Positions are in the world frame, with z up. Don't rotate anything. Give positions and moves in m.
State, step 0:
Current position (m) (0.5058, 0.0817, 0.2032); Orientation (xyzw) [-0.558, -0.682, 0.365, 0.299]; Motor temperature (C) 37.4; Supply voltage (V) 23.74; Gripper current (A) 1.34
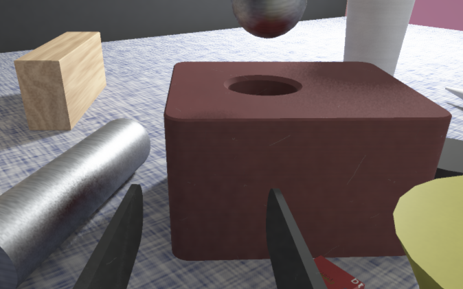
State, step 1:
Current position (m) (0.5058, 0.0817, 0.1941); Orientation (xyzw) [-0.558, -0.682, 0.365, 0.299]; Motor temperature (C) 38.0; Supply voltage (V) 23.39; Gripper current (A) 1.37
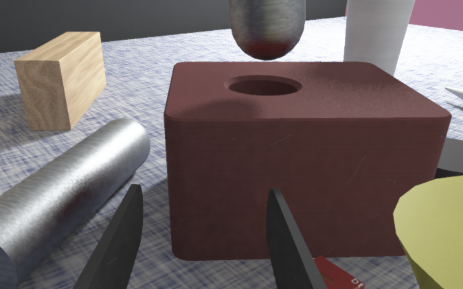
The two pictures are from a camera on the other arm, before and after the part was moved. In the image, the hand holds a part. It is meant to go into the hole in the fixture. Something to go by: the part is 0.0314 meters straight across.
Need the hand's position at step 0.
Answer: (0.5058, 0.0817, 0.2032)

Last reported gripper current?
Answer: 1.37 A
